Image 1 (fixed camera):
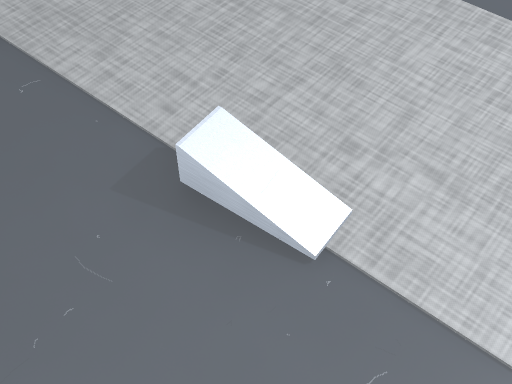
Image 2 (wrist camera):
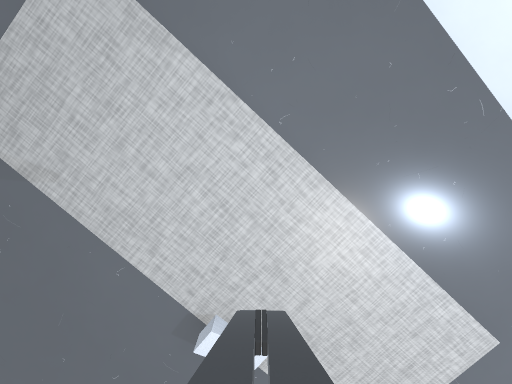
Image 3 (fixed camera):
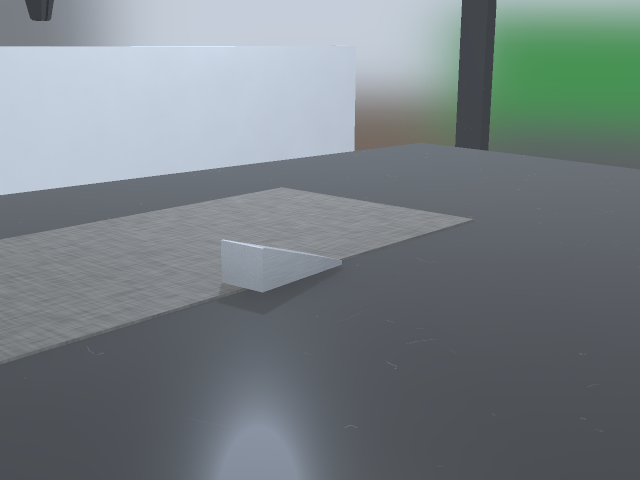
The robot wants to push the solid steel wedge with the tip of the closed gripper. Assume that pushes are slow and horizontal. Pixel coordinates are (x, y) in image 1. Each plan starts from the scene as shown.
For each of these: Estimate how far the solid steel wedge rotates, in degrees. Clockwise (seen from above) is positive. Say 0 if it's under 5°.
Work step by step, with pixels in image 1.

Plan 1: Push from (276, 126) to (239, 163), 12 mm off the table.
Center of mass: (246, 175)
Looking along the push, its line passes 5 mm right of the center of mass.
Pushing on the right turns it counterclockwise.
Answer: -28

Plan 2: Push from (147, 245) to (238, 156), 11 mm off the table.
Center of mass: (246, 175)
Looking along the push, its line passes 9 mm left of the center of mass.
Pushing on the left turns it clockwise.
Answer: 26

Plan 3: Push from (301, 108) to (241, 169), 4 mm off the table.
Center of mass: (246, 175)
Looking along the push, its line passes 7 mm right of the center of mass.
Pushing on the right turns it counterclockwise.
Answer: -27

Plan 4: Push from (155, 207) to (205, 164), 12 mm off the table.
Center of mass: (246, 175)
Looking along the push, its line passes 18 mm left of the center of mass.
Pushing on the left turns it clockwise.
Answer: 19

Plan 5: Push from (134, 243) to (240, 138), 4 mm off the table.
Center of mass: (246, 175)
Looking along the push, its line passes 19 mm left of the center of mass.
Pushing on the left turns it clockwise.
Answer: 55
